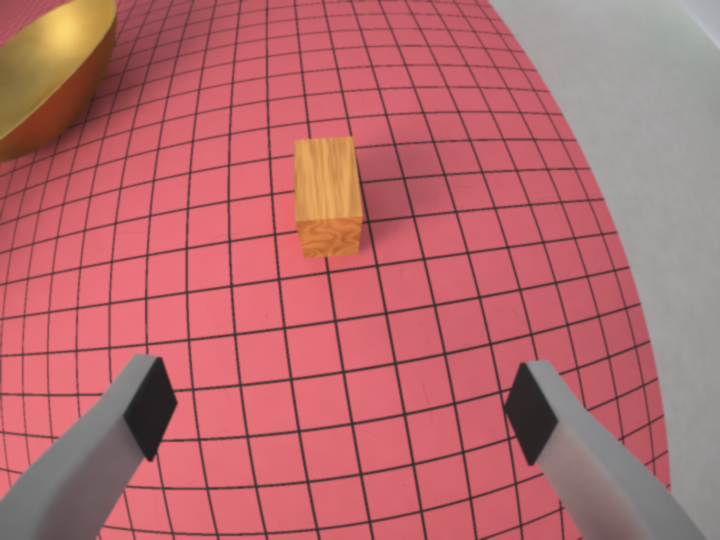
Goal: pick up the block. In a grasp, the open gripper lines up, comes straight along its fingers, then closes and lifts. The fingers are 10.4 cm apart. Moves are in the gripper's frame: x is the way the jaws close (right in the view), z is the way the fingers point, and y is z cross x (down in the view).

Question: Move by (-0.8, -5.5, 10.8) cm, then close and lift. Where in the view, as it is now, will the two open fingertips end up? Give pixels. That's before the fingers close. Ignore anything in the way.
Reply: (228, 145) and (434, 148)

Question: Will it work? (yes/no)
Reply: yes

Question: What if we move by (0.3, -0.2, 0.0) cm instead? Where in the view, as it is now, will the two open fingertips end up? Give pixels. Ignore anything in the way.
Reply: (177, 375) and (521, 379)

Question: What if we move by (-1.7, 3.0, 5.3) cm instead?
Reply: (194, 348) and (418, 355)

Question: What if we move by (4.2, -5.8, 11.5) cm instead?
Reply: (325, 136) and (516, 150)
